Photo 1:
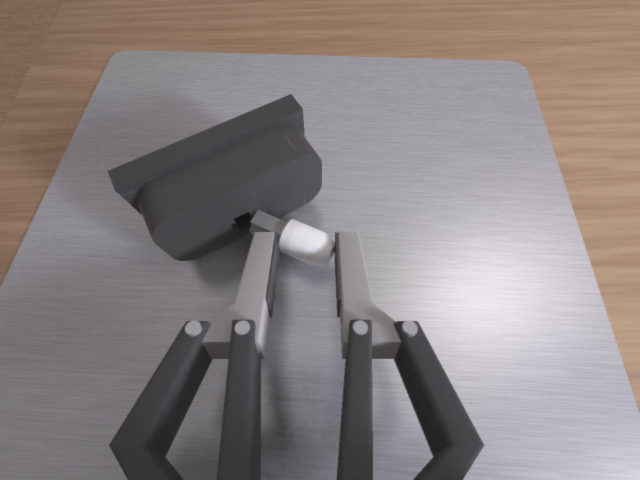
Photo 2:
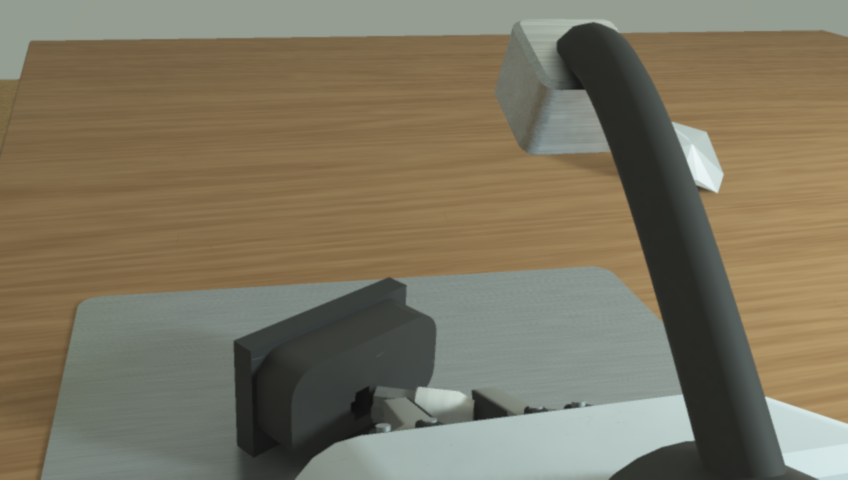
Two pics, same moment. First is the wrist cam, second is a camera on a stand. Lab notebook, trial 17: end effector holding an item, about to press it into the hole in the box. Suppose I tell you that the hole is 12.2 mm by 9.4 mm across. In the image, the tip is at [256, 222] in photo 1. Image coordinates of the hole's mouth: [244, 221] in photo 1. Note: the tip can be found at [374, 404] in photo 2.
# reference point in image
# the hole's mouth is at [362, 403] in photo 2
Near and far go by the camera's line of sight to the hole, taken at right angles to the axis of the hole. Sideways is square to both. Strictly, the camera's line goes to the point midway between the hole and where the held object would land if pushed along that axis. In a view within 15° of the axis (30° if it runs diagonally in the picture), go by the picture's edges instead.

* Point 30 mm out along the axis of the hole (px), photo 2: [422, 439]
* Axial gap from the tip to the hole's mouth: 1.9 mm
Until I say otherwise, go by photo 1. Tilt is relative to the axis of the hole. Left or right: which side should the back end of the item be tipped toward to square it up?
Left
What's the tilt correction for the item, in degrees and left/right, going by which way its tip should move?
33.9° right
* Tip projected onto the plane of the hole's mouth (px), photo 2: [370, 402]
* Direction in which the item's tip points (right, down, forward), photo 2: [-0.99, -0.09, 0.13]
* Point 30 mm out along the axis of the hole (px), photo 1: [275, 278]
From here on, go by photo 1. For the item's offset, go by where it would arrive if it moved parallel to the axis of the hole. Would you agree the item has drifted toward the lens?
No
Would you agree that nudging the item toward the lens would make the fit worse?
No
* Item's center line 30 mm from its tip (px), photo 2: [455, 414]
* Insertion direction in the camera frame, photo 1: [-0.51, -0.79, 0.35]
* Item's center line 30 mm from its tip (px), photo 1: [317, 248]
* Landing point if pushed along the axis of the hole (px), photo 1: [254, 218]
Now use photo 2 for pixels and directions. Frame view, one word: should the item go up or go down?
down
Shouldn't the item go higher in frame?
No
